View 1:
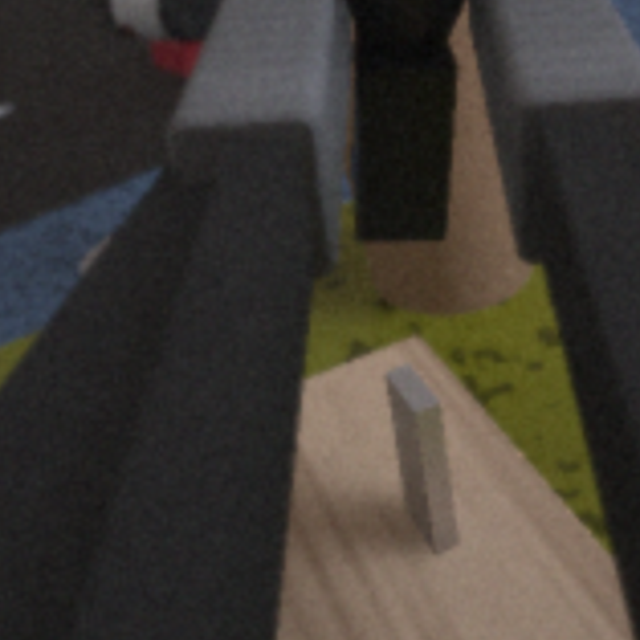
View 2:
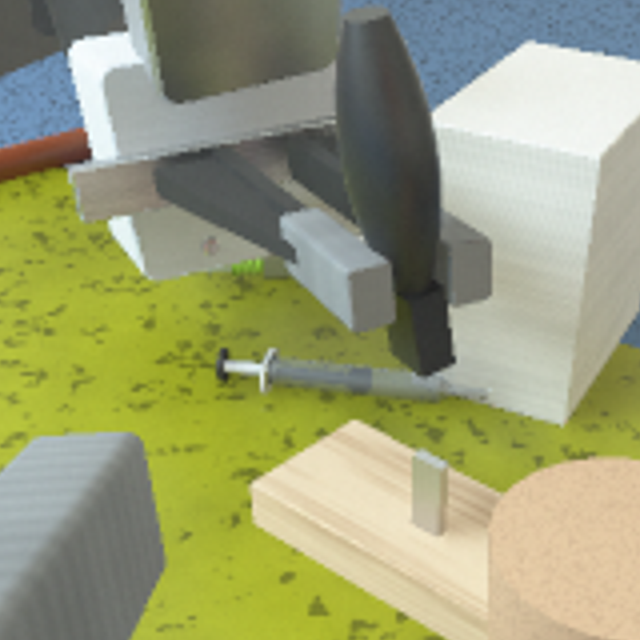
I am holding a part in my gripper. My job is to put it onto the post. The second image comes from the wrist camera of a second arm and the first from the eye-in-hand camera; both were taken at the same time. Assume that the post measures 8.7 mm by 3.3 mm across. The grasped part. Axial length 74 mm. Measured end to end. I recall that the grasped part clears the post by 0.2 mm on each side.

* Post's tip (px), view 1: (411, 387)
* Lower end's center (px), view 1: (396, 205)
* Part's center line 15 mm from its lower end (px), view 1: (401, 78)
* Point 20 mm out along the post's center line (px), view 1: (391, 242)
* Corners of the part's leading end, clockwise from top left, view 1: (350, 171), (430, 170), (447, 243), (356, 244)
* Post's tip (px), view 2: (431, 459)
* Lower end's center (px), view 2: (423, 359)
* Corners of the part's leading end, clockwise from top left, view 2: (390, 354), (424, 339), (457, 364), (422, 380)
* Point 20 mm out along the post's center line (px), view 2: (434, 389)
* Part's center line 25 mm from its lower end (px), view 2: (406, 258)
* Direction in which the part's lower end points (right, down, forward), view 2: [0.13, 0.74, 0.66]
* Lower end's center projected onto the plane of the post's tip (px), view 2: (420, 453)
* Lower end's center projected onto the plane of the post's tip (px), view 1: (424, 404)

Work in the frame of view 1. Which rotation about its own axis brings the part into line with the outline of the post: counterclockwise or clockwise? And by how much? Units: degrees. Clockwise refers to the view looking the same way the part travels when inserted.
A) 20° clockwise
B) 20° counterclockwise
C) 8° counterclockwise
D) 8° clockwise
B

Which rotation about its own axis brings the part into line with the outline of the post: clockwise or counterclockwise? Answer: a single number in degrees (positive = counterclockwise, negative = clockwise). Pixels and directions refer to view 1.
20

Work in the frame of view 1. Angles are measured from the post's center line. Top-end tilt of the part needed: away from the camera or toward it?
The top end needs tilting 5° away from the camera.

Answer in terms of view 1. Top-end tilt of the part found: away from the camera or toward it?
The top end is tilted 5° toward the camera.

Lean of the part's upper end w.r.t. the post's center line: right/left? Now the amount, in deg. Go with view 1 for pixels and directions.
Right, 9°

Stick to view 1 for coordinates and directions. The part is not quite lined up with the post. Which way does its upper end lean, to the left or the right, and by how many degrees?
To the right, 9°

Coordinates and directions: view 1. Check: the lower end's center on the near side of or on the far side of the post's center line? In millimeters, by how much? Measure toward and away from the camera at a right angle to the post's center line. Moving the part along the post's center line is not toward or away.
Near side, 3.3 mm

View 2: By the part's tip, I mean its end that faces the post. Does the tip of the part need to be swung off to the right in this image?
No.

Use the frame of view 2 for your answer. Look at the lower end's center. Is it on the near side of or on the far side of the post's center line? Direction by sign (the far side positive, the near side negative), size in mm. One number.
2.3

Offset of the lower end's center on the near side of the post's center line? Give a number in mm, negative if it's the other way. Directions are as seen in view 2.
-2.3
